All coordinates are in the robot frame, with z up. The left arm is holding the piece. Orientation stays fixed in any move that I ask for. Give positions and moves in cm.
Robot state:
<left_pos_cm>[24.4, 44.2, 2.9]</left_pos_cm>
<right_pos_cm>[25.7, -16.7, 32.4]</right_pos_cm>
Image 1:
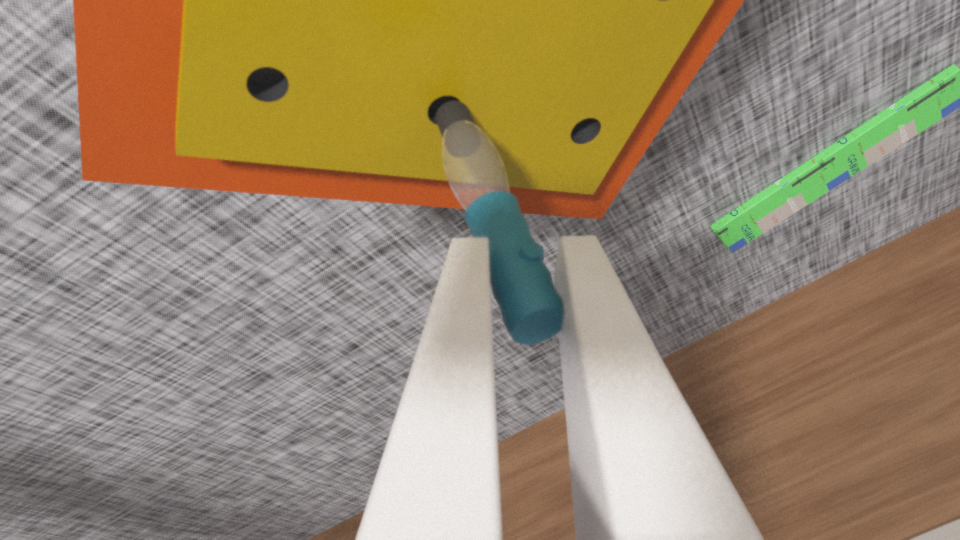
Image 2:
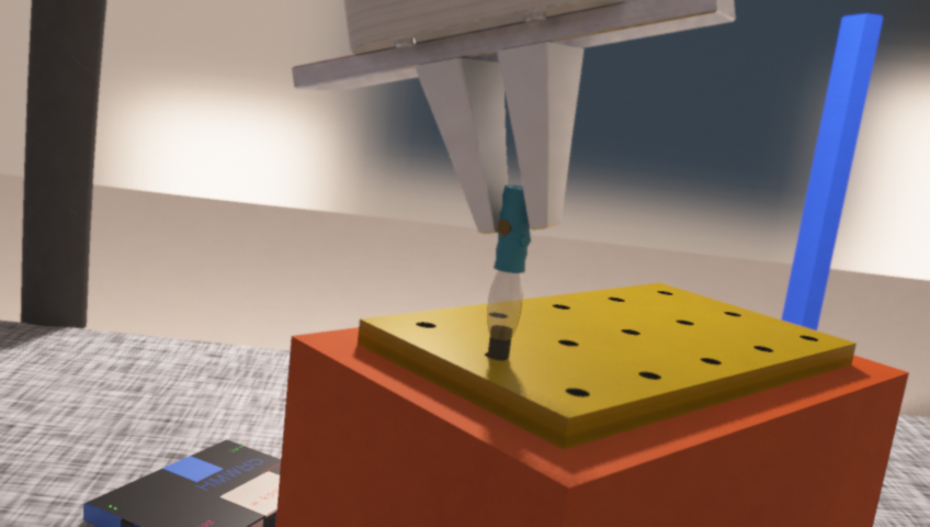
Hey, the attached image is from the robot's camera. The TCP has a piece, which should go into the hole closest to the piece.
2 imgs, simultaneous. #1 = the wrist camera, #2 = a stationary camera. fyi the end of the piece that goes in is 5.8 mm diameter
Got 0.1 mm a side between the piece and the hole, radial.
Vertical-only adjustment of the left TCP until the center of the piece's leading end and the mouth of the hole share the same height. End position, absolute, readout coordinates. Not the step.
[24.4, 44.2, 2.9]
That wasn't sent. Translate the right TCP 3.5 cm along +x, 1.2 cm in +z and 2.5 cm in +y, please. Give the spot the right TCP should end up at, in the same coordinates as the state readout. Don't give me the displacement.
[29.2, -14.2, 33.6]
